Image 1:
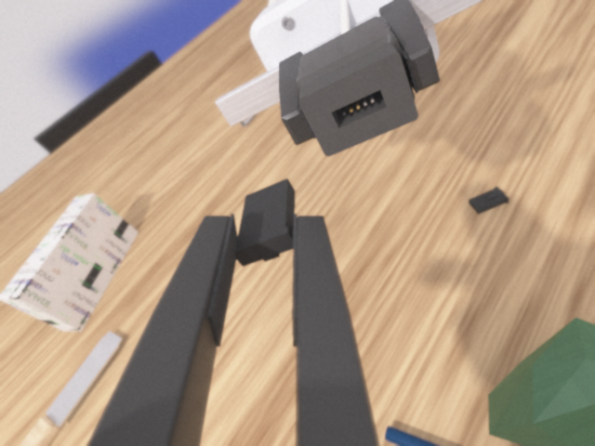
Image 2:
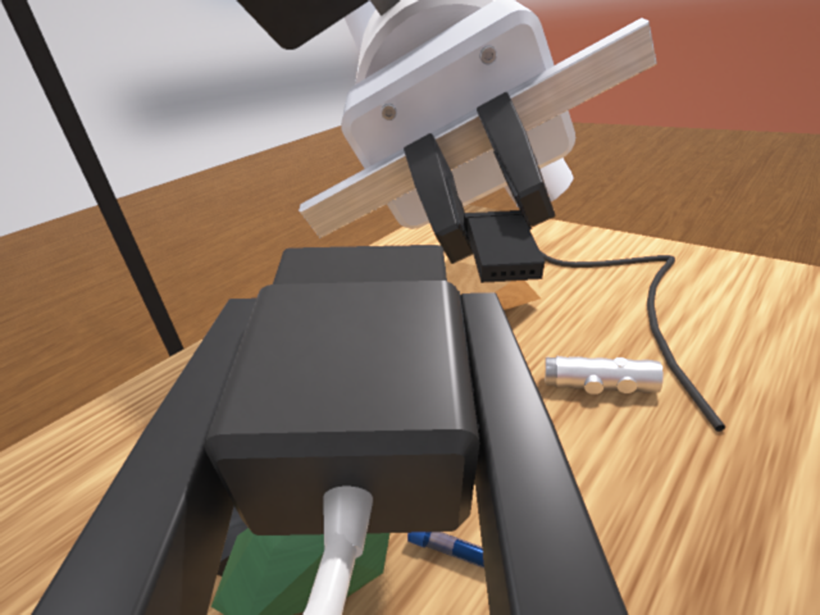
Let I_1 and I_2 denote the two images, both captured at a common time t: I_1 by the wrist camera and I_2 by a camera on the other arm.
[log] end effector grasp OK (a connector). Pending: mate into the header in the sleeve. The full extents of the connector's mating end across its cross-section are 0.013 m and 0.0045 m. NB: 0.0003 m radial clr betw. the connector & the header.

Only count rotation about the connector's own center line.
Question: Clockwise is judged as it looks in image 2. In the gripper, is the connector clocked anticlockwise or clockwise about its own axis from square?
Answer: Clockwise
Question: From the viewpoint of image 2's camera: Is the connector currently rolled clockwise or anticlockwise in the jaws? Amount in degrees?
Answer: 26° clockwise
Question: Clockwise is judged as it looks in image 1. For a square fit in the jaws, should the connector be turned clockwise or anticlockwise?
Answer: Clockwise
